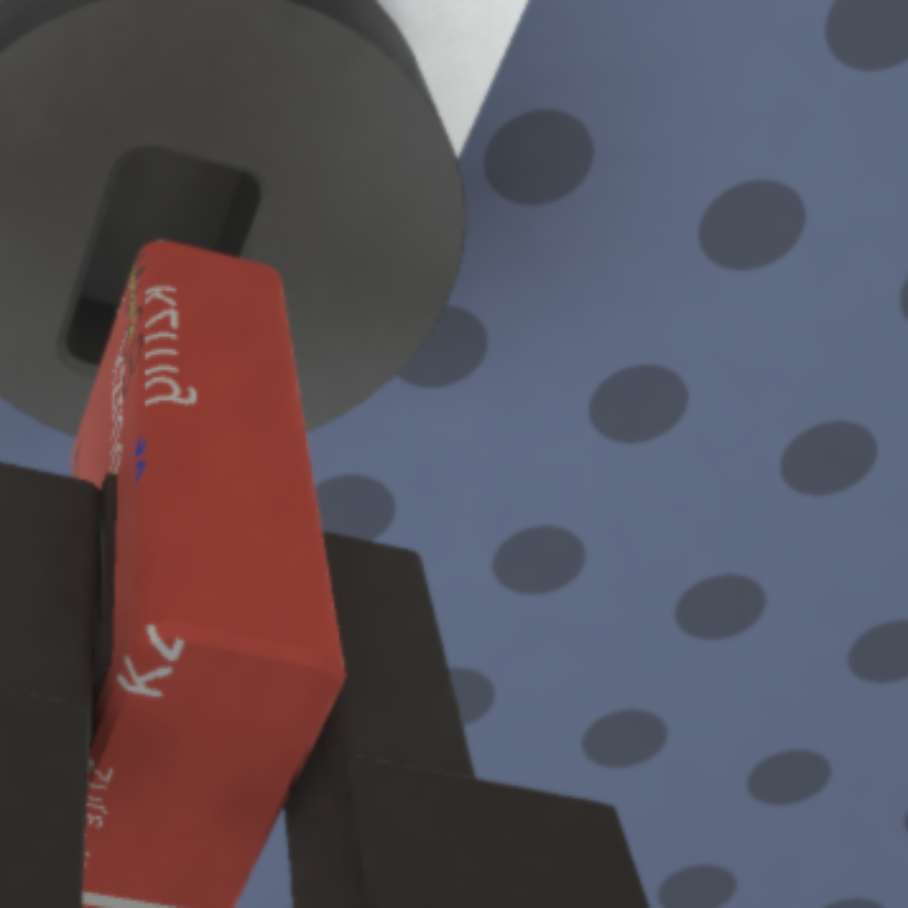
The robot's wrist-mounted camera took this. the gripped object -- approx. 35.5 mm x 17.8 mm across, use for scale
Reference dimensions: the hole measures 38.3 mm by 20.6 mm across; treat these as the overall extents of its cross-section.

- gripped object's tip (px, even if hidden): [173, 367]
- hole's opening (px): [161, 275]
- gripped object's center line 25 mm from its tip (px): [178, 511]
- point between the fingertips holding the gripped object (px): [184, 543]
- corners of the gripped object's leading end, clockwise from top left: [149, 239], [278, 270], [196, 483], [76, 457]
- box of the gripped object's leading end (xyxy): [76, 239, 278, 483]
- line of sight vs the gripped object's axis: 37°
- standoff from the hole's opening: 28.3 mm
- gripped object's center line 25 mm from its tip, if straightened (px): [178, 515]
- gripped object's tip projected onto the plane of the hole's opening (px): [170, 241]

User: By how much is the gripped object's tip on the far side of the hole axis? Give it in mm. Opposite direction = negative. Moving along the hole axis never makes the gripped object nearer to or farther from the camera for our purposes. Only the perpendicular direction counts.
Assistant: -5.8

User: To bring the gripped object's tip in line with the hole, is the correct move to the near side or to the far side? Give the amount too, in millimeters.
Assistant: 5.8 mm to the far side

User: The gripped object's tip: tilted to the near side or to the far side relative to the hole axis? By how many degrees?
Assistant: 1° to the far side

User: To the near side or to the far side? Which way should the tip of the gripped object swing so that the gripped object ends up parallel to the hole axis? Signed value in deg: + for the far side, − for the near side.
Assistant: -1
